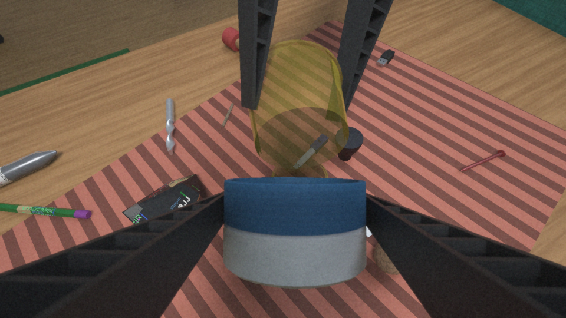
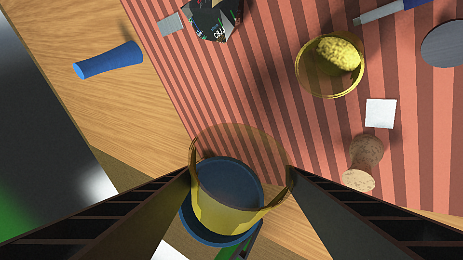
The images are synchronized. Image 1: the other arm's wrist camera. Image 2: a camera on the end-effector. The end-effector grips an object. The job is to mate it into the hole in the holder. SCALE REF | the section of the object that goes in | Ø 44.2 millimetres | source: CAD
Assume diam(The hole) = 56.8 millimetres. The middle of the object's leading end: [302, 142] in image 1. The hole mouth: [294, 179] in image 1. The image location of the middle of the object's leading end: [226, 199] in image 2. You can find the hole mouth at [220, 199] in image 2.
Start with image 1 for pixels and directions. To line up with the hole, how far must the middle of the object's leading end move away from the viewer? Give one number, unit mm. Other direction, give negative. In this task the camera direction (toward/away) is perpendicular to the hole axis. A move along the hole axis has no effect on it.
-4.0

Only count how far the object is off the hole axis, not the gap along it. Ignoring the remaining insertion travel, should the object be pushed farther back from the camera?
No.

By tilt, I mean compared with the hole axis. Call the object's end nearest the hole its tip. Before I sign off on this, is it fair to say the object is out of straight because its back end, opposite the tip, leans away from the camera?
Yes

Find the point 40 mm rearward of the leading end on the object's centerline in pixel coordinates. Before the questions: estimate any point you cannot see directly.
[292, 87]

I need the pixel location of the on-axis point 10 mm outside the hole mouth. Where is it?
[294, 157]

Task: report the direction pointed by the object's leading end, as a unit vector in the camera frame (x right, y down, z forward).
[0.09, 0.80, -0.59]

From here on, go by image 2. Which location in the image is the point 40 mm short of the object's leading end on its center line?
[243, 159]

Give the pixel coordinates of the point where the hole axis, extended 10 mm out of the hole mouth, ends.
[219, 200]

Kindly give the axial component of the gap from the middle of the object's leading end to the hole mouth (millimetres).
17.4 mm

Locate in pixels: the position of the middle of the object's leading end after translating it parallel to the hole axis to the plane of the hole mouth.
[227, 198]

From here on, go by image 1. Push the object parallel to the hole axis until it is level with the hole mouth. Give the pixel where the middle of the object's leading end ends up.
[301, 179]

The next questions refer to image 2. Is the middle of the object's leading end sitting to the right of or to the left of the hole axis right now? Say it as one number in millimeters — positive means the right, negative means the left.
+5.2
